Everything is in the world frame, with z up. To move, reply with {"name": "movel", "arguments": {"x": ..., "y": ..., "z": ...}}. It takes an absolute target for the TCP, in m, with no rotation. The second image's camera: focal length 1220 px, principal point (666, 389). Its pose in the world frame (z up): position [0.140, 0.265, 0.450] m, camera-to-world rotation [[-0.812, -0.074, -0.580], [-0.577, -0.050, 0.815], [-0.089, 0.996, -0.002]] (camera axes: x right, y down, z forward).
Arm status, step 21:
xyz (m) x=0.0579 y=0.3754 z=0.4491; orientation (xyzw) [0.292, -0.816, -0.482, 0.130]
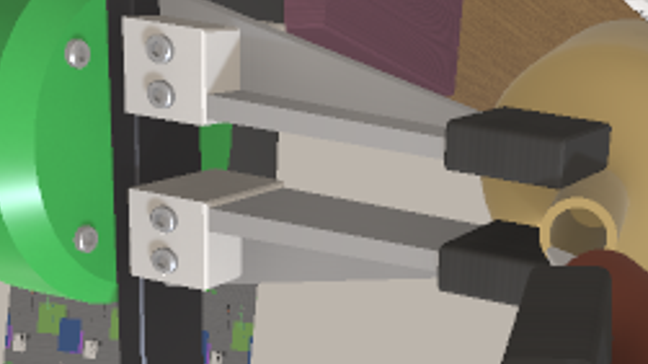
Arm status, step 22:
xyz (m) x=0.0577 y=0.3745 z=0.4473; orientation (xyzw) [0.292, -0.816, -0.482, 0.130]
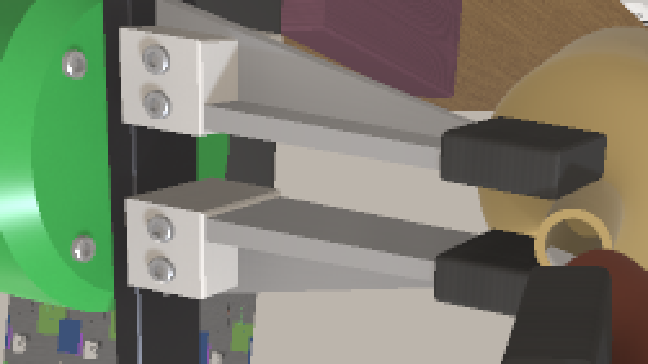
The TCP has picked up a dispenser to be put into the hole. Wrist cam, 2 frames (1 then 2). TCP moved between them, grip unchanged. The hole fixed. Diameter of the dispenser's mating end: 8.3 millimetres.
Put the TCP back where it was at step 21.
{"name": "movel", "arguments": {"x": 0.0579, "y": 0.3754, "z": 0.4491}}
